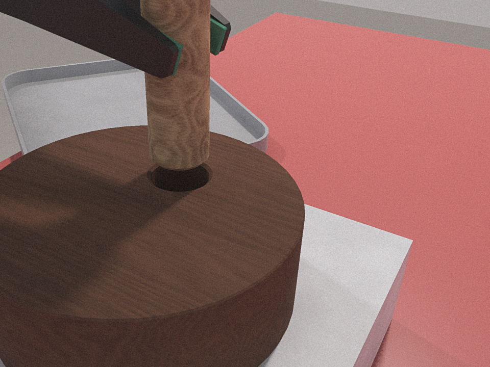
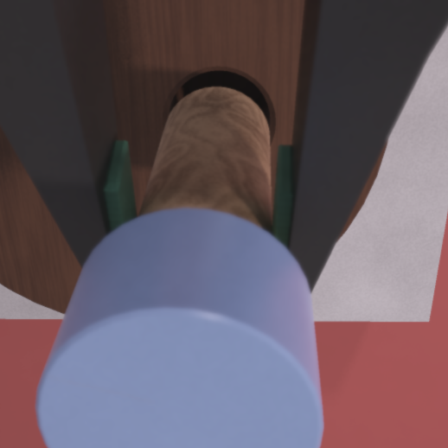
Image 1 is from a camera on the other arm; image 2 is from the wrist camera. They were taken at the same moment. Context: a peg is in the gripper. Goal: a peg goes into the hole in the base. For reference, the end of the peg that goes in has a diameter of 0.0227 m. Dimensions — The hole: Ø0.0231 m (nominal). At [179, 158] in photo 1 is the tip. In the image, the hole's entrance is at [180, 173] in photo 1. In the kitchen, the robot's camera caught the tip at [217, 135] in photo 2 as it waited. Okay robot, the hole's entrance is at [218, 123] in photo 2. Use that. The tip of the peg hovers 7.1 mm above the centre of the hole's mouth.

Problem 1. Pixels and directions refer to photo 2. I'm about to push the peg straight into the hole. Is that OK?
Yes. It's lined up and straight, so slide it straight in.
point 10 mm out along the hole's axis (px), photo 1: [179, 151]
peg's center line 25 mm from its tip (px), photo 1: [178, 97]
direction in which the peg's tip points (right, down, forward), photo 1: [-0.04, 0.84, 0.54]
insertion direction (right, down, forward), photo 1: [-0.04, 0.84, 0.54]
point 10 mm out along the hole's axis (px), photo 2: [216, 140]
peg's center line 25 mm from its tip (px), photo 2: [210, 185]
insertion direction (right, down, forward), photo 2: [0.07, -0.57, 0.82]
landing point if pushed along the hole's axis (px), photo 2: [218, 124]
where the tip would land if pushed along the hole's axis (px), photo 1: [180, 173]

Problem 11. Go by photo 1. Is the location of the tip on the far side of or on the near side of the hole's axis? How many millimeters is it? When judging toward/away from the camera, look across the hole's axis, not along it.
0.0 mm
